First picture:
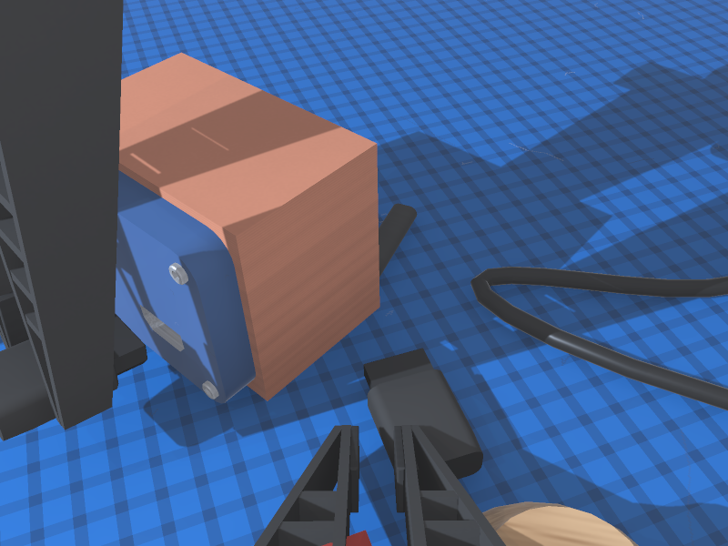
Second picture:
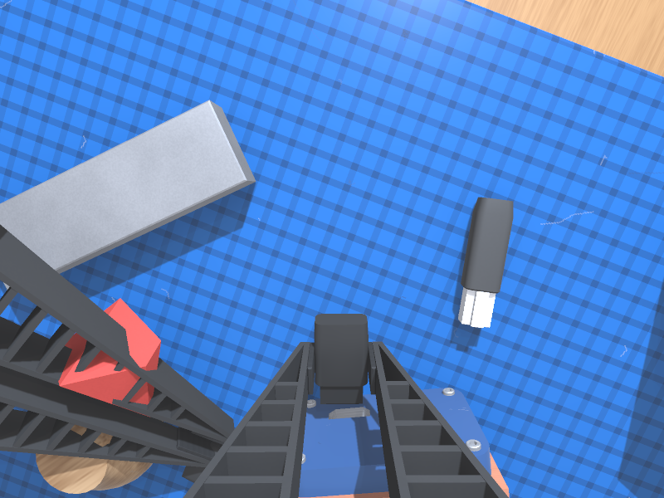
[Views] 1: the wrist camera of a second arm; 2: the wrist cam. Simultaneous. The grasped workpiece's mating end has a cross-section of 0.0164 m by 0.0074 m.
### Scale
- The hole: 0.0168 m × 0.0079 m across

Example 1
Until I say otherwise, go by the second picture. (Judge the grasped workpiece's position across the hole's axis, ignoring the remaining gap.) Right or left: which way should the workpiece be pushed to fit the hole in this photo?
It should be pushed to the right.
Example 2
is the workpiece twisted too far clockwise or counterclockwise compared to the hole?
counterclockwise
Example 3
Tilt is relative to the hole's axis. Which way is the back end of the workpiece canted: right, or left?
It's canted right.
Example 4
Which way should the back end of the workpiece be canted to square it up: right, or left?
It should be canted left.
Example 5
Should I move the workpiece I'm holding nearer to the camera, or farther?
I should move it farther.
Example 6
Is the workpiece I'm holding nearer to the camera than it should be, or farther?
It's nearer than it should be.
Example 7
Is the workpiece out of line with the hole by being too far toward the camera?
Yes
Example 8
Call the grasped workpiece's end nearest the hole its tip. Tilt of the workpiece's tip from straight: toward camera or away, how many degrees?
Away, 9°
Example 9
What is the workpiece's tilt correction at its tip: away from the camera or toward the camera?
The tip needs 9° toward the camera.
